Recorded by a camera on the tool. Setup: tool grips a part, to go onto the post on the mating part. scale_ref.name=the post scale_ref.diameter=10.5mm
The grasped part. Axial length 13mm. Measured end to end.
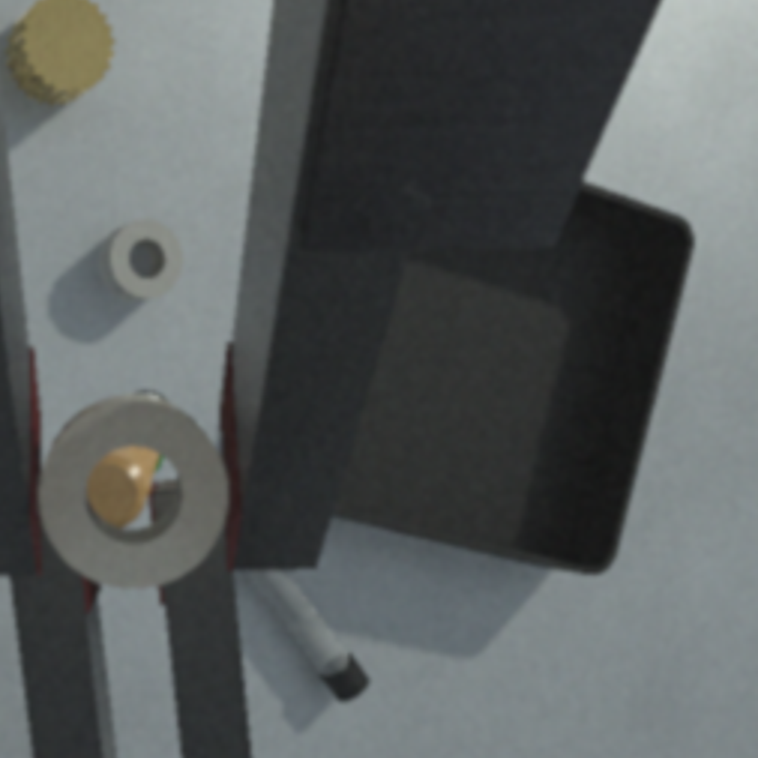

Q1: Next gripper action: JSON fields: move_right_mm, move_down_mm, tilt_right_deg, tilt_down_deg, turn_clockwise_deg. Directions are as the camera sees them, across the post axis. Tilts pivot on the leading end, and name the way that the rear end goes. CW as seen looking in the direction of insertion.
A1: {"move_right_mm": -3.7, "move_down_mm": 2.5, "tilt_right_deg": -4, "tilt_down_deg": 0, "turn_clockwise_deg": 0}
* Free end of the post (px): [107, 493]
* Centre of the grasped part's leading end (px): [131, 483]
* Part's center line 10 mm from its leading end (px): [133, 493]
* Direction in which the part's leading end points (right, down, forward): [-0.02, -0.23, 0.97]
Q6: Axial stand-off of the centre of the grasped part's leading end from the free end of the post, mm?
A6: Hard to tell from nearly end-on: about 7 to 28 mm. A side view would help.
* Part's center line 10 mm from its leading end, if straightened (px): [127, 493]
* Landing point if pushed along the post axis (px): [135, 475]
